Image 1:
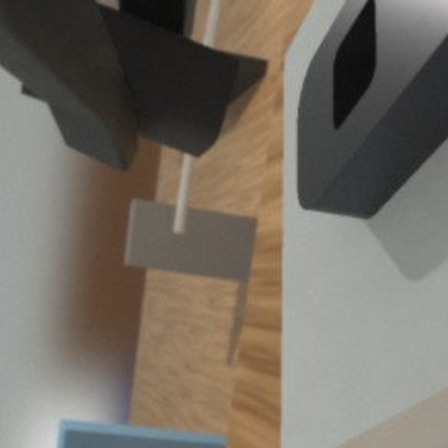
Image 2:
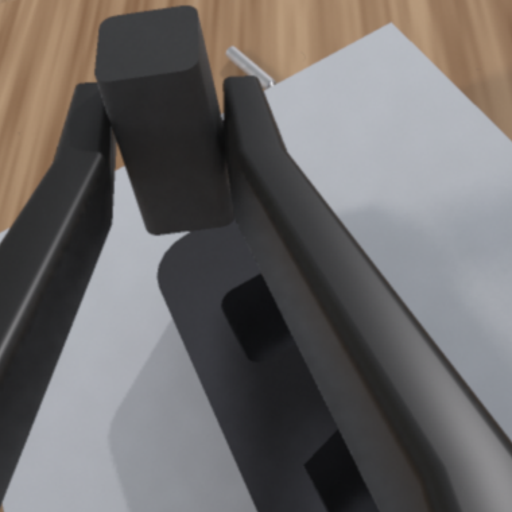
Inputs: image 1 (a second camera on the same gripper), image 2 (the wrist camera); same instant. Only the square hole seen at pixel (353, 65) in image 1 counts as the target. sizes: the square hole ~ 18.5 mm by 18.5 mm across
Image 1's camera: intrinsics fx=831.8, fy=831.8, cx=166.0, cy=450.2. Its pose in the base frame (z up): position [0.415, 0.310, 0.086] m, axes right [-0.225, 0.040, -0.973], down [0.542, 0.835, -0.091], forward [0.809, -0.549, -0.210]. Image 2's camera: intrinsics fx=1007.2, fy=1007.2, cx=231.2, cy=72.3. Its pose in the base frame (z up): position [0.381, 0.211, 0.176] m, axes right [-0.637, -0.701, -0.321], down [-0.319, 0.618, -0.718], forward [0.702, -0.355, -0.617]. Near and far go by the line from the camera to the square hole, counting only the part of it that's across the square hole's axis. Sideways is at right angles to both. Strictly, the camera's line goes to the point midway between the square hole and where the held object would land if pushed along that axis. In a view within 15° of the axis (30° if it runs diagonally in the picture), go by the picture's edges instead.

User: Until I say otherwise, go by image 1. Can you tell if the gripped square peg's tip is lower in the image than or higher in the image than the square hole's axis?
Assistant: lower

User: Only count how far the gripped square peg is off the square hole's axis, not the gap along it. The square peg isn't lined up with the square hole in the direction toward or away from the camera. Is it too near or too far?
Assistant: Too far

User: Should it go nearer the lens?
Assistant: Yes

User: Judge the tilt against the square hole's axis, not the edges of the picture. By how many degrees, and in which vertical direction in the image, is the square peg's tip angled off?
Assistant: 9° down

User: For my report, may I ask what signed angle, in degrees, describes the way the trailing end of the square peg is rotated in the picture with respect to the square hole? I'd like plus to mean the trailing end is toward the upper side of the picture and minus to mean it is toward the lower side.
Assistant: +9°

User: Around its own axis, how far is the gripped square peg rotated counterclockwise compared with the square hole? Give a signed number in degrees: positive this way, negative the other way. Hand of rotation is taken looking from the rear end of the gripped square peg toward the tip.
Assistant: -20

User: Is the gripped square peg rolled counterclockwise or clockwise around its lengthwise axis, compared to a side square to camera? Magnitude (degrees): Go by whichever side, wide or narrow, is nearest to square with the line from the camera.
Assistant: counterclockwise, 19°
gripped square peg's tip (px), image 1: [217, 110]
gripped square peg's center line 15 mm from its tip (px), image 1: [146, 83]
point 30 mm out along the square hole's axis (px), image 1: [198, 33]
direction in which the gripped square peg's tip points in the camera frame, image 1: [0.94, 0.25, 0.24]
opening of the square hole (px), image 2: [276, 307]
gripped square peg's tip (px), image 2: [190, 196]
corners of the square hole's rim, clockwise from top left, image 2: [215, 298], [299, 251], [341, 318], [251, 369]
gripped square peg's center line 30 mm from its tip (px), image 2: [156, 75]
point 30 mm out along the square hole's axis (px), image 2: [223, 205]
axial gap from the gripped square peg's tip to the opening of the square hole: 2.21 cm
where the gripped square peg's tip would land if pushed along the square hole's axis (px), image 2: [229, 268]
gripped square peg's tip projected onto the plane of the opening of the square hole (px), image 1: [322, 129]

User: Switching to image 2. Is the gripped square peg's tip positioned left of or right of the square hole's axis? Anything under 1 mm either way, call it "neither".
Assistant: left

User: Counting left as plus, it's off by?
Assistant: 4.5 mm

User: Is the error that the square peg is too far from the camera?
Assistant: Yes

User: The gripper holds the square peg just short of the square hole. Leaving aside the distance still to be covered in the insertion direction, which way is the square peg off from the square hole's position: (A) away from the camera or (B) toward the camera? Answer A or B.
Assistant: A
